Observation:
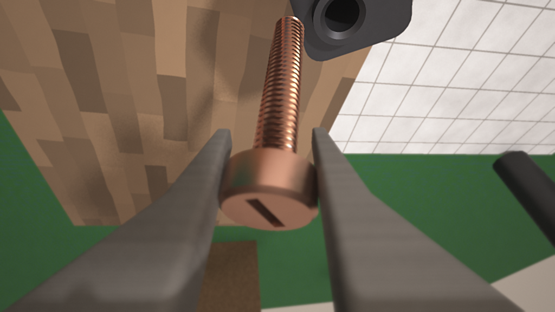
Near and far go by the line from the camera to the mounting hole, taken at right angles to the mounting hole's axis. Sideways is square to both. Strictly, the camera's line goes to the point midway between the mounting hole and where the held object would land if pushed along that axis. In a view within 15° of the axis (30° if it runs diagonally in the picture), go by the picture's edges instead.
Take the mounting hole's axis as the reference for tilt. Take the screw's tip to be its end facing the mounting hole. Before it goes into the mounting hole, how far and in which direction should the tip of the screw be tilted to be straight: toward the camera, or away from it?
2° away from the camera
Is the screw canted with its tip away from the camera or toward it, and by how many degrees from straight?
Tip toward the camera, 2°
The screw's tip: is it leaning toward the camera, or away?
toward
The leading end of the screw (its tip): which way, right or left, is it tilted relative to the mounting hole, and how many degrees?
Right, 8°
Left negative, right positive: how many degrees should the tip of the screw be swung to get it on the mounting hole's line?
-8°
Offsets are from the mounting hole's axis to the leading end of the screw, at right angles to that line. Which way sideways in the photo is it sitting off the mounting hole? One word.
left
